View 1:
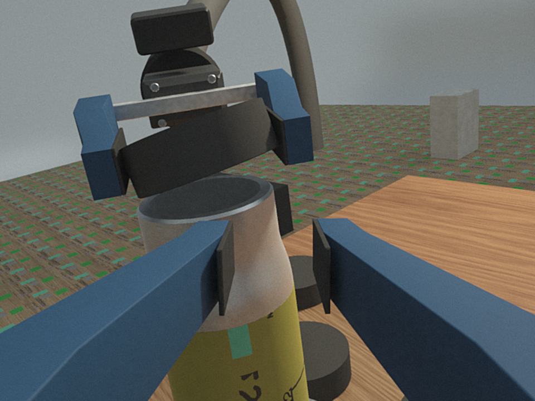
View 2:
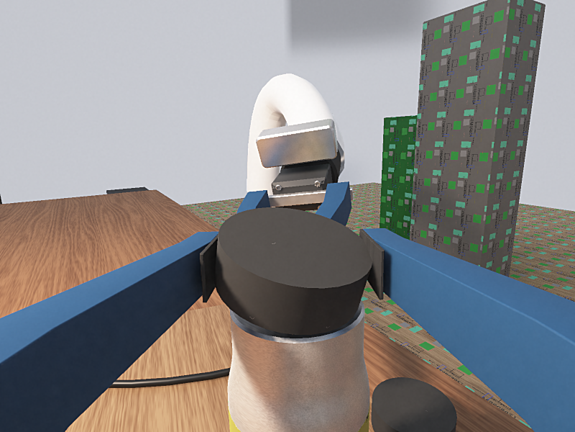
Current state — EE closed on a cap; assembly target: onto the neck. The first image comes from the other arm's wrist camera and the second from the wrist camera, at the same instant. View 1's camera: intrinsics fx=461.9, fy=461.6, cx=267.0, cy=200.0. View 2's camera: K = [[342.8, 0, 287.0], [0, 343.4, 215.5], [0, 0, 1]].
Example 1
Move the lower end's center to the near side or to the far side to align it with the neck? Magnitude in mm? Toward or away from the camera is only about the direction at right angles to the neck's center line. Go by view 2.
far side, 0.2 mm

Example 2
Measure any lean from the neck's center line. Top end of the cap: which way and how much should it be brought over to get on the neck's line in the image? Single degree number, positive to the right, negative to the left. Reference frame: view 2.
-11°

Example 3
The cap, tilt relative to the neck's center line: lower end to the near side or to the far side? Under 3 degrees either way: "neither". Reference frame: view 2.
far side

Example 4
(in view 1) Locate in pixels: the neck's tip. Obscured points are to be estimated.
[205, 194]

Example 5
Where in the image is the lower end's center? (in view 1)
[209, 171]

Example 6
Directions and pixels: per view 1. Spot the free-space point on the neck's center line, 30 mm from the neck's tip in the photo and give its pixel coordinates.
[191, 118]

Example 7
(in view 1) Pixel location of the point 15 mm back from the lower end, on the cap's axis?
[195, 134]

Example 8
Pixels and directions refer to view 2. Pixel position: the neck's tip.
[296, 301]

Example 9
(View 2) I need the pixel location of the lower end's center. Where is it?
[287, 281]

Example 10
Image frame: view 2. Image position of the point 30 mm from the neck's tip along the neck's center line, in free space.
[295, 229]

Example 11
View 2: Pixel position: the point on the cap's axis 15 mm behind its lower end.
[294, 248]

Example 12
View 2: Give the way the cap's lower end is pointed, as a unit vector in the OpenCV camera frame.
[-0.16, 0.89, 0.42]

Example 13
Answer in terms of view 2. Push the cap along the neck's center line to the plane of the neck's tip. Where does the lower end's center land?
[288, 302]

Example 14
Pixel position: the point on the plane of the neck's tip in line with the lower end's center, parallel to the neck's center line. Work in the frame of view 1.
[213, 192]

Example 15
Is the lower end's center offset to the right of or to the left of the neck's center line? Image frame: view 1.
right

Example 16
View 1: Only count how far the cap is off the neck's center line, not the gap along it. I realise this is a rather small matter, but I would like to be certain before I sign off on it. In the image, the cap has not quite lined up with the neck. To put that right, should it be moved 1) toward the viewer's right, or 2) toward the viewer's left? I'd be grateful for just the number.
2
